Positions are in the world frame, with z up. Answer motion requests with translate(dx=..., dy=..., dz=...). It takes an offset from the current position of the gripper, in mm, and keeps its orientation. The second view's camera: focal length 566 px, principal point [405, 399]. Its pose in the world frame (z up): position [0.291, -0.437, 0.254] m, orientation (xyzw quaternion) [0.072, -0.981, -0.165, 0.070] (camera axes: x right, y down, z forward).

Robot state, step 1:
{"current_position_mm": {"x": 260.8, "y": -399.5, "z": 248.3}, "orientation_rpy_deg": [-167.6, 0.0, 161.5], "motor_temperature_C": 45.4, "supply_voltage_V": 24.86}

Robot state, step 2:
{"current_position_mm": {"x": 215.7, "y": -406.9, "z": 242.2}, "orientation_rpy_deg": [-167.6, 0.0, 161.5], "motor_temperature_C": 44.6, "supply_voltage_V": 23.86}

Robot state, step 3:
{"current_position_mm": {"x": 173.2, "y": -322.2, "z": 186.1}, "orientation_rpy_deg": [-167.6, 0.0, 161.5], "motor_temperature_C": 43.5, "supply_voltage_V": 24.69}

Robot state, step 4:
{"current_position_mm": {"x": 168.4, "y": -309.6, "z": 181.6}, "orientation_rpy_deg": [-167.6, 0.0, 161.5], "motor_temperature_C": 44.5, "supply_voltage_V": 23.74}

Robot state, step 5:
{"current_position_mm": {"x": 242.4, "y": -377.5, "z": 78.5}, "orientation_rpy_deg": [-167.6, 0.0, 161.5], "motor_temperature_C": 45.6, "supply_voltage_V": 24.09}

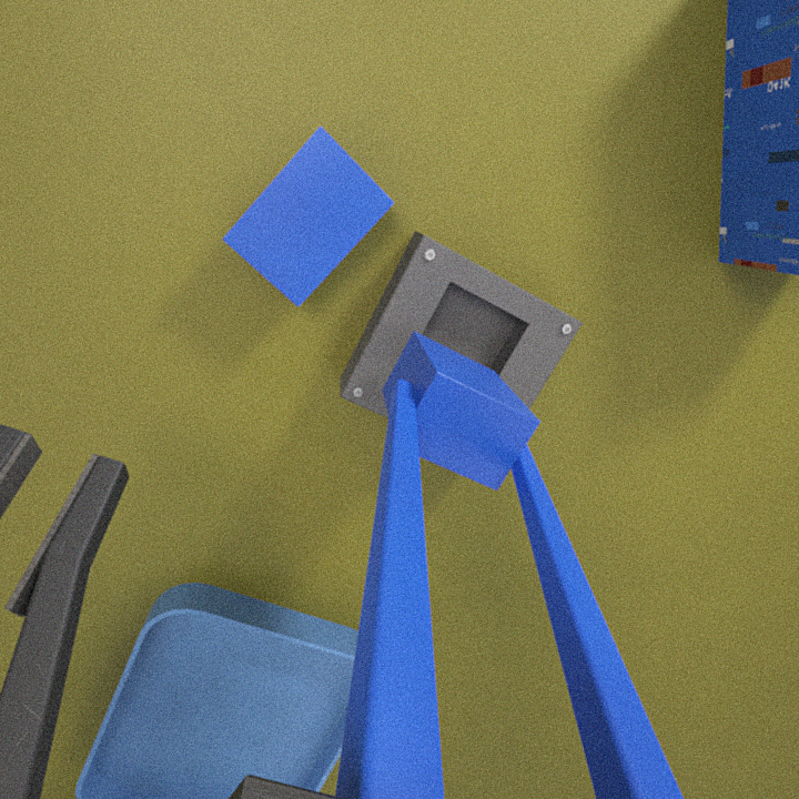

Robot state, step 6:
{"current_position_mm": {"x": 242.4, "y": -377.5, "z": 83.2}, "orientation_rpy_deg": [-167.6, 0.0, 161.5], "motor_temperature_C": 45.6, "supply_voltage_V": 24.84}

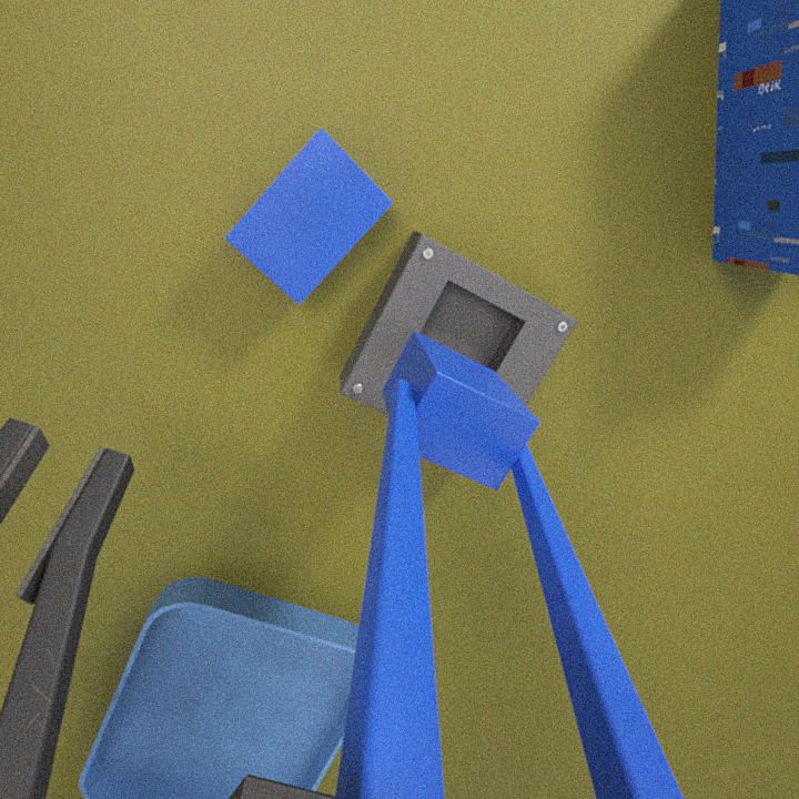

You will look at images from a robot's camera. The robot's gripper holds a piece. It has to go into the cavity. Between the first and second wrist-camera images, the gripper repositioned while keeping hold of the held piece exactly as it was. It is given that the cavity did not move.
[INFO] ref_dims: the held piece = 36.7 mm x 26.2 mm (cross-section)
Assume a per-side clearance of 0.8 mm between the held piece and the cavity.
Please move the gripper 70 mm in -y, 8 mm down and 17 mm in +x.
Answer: translate(dx=17.0, dy=-70.0, dz=-8.0)
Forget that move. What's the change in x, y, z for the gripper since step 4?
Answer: {"x": 74.0, "y": -67.9, "z": -98.4}
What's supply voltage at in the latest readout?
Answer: 24.84 V
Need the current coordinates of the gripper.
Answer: {"x": 242.4, "y": -377.5, "z": 83.2}
